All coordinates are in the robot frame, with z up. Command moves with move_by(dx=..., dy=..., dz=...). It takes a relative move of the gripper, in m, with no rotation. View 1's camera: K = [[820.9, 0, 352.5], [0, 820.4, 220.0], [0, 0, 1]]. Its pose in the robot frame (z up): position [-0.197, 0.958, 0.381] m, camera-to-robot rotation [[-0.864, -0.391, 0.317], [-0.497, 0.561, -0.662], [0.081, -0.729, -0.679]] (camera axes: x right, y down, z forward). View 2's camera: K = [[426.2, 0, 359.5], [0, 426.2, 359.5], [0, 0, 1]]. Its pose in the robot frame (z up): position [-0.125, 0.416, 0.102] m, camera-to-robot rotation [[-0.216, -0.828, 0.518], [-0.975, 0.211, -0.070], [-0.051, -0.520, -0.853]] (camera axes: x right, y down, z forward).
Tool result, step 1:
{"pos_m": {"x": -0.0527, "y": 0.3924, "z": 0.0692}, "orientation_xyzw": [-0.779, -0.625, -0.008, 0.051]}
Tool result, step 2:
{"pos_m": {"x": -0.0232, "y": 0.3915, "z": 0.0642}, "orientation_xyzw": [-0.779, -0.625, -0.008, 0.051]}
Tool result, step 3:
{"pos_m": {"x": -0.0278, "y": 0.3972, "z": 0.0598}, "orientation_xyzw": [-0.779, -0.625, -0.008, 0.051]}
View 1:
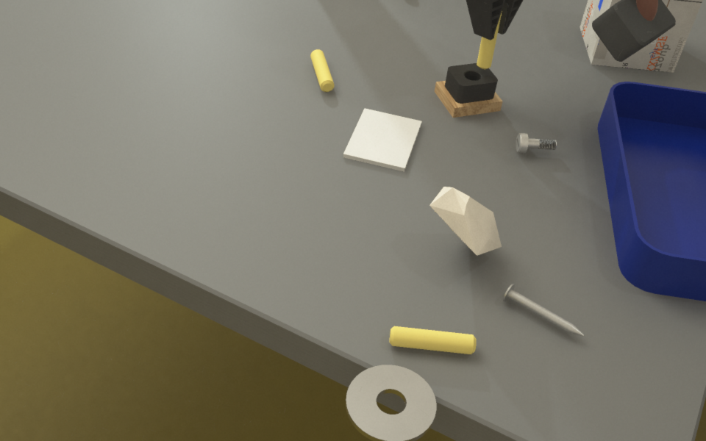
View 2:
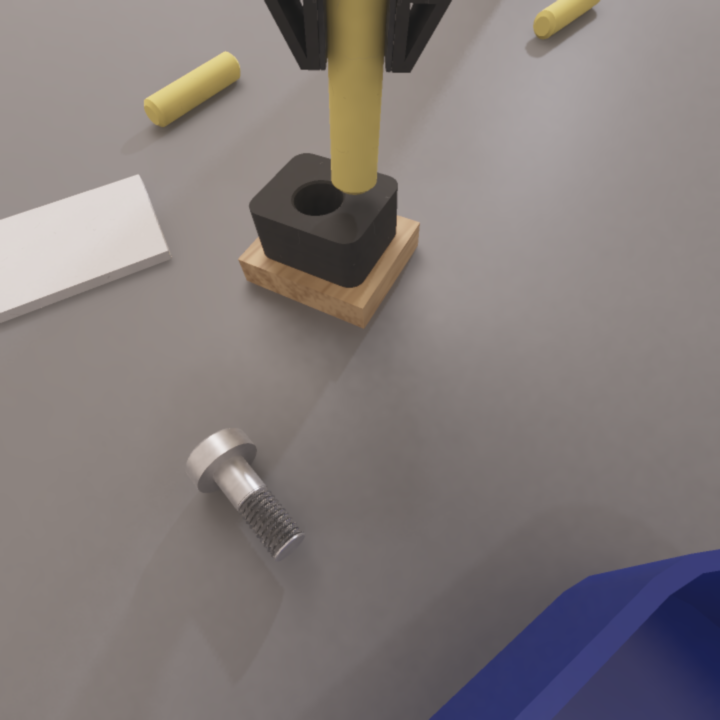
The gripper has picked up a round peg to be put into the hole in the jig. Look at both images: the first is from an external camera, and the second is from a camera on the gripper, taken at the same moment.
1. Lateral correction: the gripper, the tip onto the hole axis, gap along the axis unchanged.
move_by(dx=0.0043, dy=0.0094, dz=0.0000)

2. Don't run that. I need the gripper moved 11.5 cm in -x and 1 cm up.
move_by(dx=-0.1150, dy=0.0000, dz=0.0100)

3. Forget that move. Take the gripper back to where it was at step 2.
move_by(dx=0.0046, dy=-0.0057, dz=0.0044)
